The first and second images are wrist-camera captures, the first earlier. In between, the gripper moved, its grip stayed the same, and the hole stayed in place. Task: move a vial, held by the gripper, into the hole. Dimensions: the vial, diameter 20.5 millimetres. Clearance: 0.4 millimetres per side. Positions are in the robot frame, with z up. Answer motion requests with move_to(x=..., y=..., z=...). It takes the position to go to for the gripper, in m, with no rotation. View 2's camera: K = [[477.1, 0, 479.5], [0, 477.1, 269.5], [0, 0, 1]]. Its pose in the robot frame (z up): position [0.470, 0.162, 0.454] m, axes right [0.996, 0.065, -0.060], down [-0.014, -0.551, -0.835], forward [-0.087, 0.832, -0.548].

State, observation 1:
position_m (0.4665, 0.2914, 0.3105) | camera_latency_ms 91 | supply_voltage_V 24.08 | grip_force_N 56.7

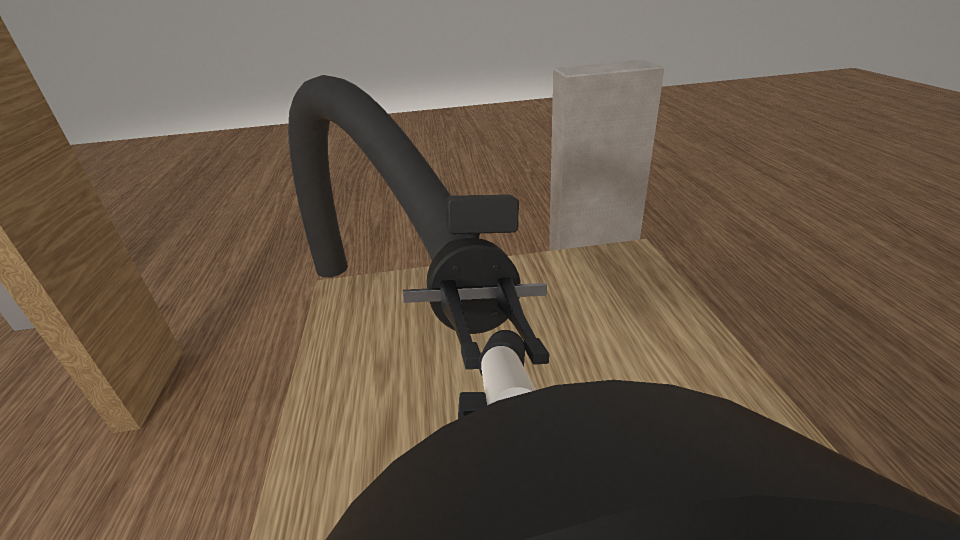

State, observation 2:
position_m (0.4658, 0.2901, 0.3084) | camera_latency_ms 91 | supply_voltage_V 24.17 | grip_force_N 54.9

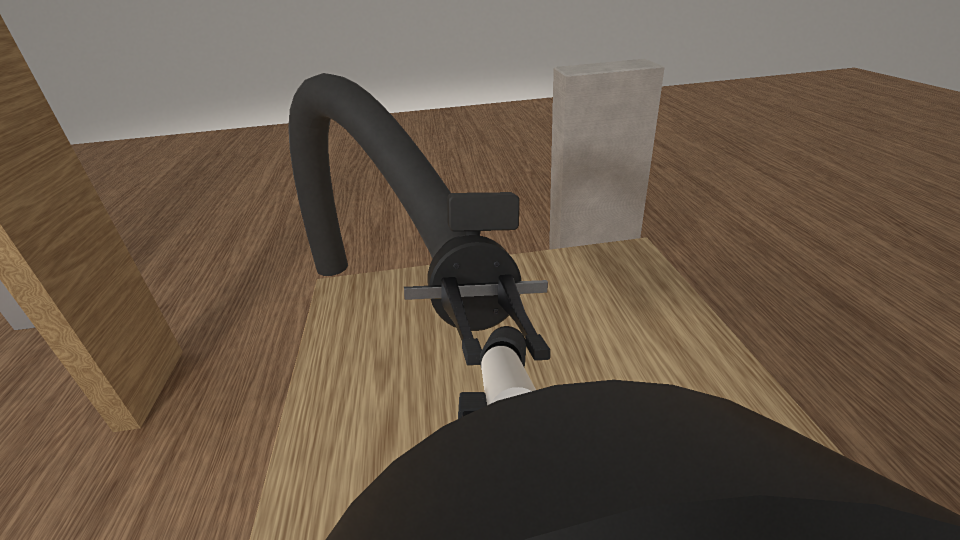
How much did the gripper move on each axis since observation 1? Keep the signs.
(-0.0007, -0.0013, -0.0021)

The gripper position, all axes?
(0.4658, 0.2901, 0.3084)
